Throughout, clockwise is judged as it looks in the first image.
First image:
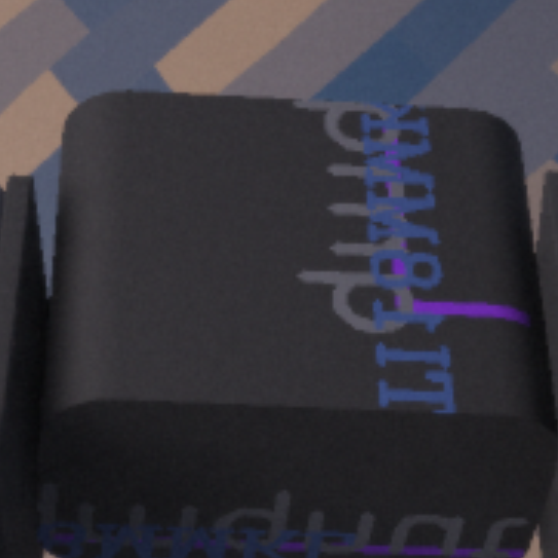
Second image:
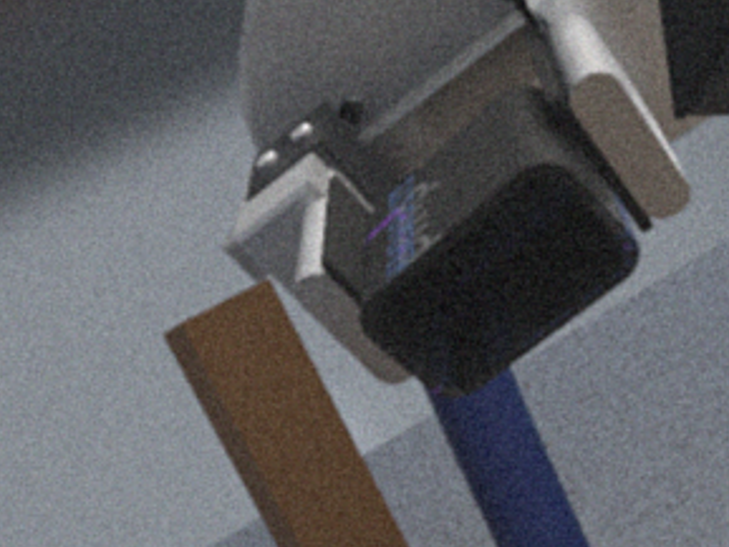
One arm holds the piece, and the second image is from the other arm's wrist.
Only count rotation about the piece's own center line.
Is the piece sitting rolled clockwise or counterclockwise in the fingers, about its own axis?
Clockwise
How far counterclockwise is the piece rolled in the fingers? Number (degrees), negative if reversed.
-6
